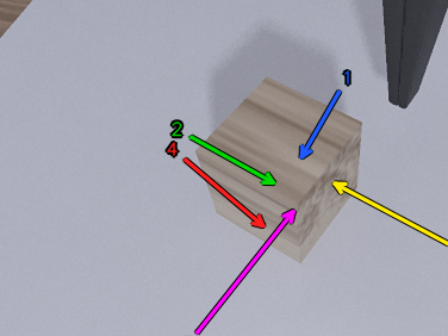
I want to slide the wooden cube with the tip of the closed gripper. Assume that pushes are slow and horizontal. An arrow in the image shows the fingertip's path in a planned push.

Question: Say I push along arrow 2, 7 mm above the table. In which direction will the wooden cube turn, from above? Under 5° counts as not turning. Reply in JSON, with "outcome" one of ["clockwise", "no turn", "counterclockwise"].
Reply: {"outcome": "no turn"}
